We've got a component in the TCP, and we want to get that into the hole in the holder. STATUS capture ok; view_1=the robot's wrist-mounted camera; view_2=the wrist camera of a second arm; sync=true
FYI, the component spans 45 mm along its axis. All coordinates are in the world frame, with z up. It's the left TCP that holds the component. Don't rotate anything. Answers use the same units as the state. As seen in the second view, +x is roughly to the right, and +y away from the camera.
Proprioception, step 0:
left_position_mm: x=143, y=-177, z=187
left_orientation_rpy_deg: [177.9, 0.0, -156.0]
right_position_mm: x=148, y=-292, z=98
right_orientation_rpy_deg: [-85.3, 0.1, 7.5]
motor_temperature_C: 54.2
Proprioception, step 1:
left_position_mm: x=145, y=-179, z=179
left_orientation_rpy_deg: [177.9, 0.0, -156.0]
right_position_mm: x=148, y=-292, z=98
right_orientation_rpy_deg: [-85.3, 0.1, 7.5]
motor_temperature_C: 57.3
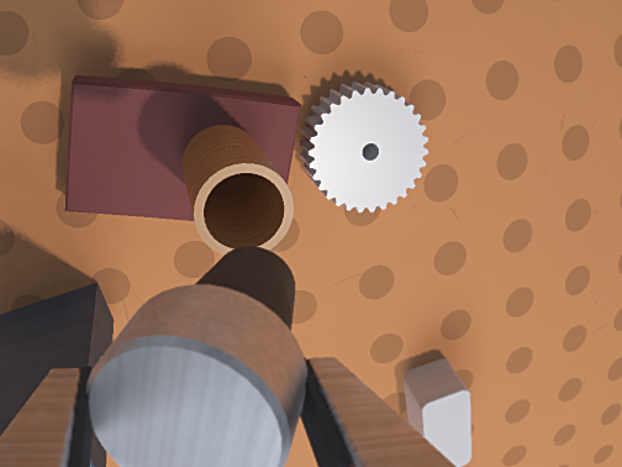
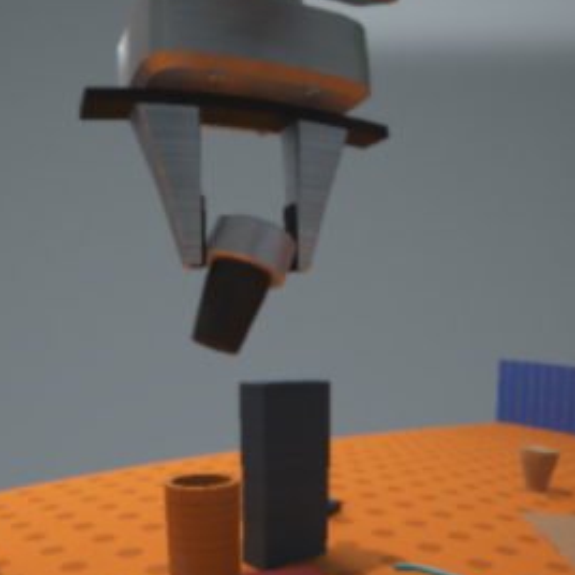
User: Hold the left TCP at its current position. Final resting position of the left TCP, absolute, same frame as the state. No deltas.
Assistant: x=145, y=-179, z=179
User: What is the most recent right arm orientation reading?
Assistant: [-85.3, 0.1, 7.5]
